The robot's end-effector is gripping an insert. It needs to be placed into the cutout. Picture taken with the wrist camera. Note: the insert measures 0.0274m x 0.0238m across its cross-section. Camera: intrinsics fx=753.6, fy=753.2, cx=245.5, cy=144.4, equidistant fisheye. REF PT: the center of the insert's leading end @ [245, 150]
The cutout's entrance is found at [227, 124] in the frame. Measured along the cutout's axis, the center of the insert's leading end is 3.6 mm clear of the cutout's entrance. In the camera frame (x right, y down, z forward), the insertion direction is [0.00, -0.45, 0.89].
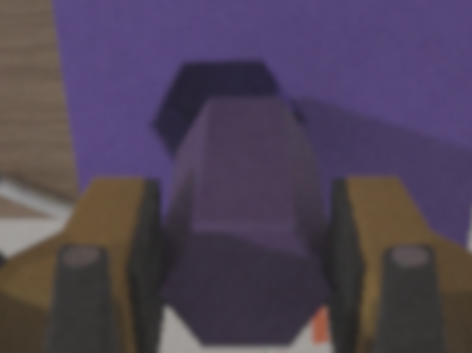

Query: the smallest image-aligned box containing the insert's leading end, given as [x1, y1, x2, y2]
[185, 99, 306, 198]
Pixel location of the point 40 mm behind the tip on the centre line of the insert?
[245, 271]
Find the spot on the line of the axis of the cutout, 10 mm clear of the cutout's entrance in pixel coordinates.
[226, 147]
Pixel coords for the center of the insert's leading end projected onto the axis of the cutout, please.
[226, 132]
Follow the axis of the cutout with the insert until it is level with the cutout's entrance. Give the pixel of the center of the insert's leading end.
[245, 142]
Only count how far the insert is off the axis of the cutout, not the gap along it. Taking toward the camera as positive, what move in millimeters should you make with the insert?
4 mm
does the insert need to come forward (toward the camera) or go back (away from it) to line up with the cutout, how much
forward, 4 mm
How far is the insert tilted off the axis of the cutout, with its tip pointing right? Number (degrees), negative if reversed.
0
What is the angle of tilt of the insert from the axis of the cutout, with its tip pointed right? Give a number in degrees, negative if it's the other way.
0
